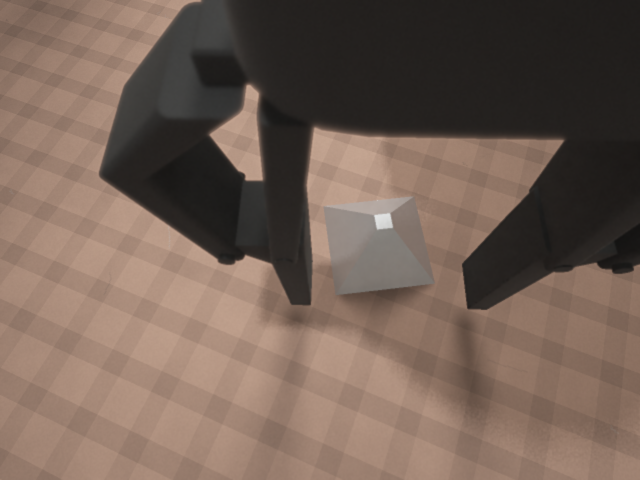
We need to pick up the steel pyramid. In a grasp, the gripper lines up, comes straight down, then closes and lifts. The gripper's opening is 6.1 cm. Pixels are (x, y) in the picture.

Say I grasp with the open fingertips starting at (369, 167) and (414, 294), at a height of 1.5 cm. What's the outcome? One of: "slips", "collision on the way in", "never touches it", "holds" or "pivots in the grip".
slips
